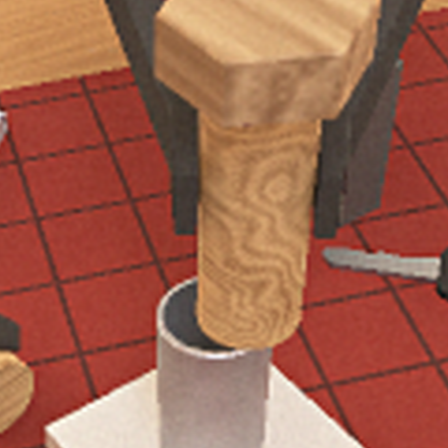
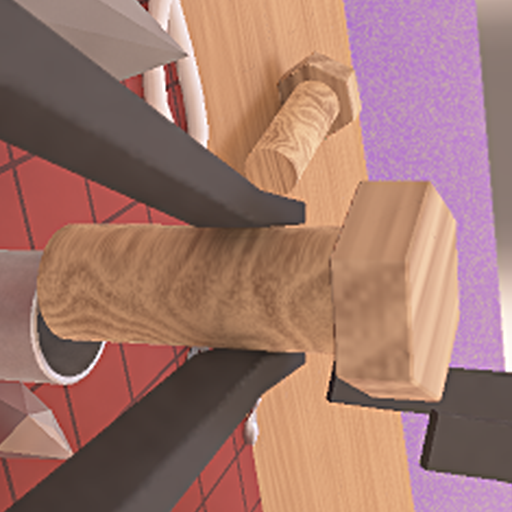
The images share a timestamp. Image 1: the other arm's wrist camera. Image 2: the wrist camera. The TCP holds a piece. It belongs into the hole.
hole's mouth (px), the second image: (74, 317)
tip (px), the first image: (248, 313)
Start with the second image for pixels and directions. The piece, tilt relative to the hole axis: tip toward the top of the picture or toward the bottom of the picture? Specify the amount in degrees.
0°
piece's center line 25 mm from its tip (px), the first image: (254, 215)
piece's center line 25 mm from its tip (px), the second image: (196, 285)
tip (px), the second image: (73, 281)
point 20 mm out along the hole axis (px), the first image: (218, 237)
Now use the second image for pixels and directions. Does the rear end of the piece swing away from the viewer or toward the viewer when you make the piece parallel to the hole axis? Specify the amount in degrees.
0°
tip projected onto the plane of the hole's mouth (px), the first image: (248, 313)
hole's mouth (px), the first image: (215, 314)
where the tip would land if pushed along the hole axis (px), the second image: (72, 281)
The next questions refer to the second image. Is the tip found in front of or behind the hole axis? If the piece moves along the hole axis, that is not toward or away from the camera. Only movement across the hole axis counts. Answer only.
in front
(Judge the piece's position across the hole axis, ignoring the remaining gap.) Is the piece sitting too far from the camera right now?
No
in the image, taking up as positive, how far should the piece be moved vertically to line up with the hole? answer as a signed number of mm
-7 mm
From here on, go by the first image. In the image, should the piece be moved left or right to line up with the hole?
Left
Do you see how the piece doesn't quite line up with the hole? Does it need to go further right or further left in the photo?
It needs to go further left.
